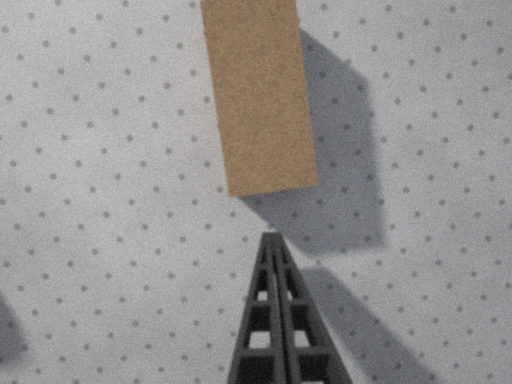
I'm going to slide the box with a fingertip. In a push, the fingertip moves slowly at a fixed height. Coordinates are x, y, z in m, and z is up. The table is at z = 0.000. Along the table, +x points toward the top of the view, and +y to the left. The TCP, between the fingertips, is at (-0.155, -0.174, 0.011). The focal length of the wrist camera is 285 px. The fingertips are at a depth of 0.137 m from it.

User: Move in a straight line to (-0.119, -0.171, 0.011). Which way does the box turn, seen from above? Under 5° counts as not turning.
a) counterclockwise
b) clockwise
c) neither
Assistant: c

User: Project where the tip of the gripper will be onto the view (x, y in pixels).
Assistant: (264, 168)

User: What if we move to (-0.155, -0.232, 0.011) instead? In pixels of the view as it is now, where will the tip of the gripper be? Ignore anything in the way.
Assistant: (390, 240)

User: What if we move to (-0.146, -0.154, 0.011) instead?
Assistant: (228, 225)
